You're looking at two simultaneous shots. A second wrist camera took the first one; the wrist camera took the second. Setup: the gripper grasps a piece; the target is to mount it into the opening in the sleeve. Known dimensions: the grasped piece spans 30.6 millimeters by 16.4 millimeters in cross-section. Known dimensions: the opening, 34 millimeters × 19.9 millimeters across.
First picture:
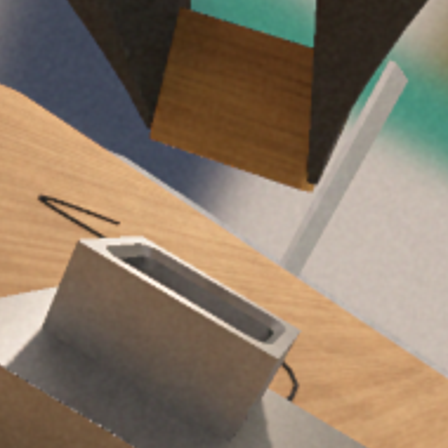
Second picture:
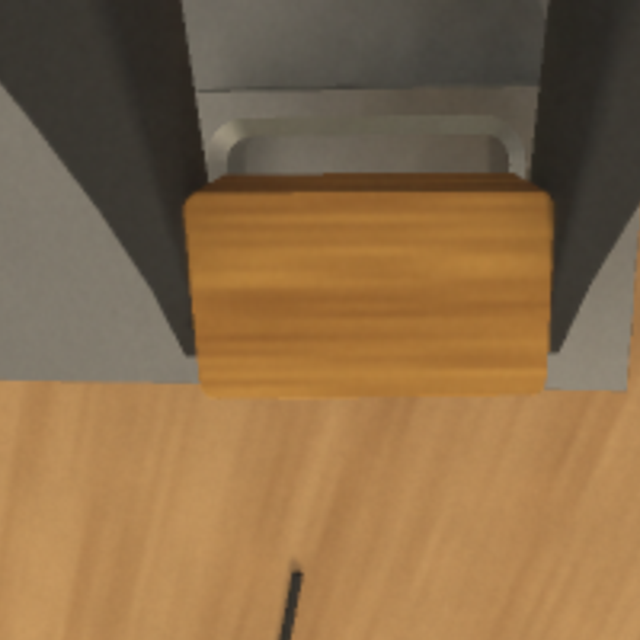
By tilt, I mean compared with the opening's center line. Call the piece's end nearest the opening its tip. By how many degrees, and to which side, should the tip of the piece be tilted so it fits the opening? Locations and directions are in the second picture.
10° to the right
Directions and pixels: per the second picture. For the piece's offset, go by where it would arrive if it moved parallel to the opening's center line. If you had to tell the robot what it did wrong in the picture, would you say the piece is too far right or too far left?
I'd say it's too far right.
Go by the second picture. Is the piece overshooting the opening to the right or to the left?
right
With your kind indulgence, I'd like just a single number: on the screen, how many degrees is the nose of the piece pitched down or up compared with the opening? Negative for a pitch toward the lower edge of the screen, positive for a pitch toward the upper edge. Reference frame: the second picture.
-2°
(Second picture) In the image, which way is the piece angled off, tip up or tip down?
Tip down
